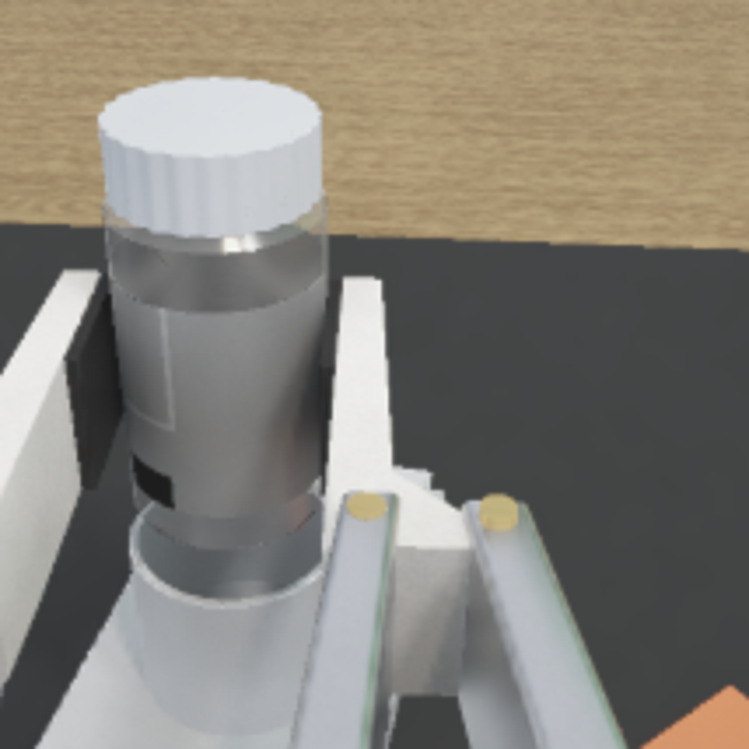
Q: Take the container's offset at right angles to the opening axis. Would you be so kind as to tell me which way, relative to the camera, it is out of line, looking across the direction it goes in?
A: Toward the camera

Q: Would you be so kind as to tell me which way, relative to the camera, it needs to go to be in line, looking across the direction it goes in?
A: Away from the camera
